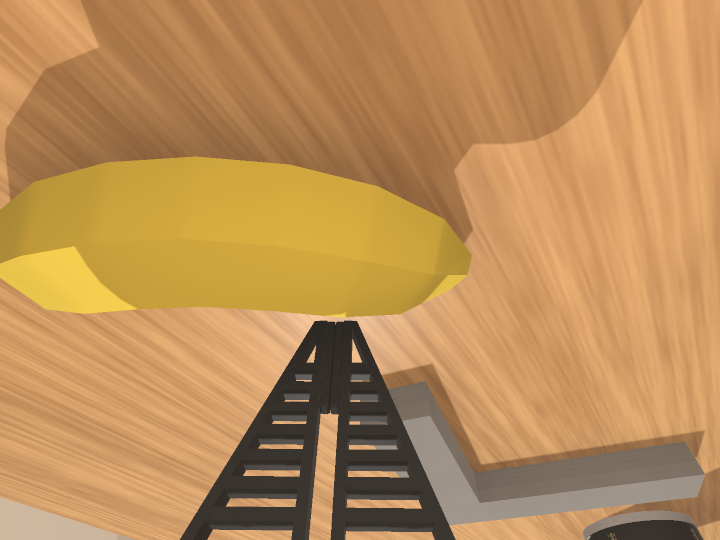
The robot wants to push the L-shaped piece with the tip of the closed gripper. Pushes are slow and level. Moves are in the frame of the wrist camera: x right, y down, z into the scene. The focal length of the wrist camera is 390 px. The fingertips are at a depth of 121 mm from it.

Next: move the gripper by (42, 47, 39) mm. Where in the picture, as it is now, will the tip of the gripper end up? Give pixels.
(444, 425)

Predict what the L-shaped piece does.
It slides along with almost no turn.
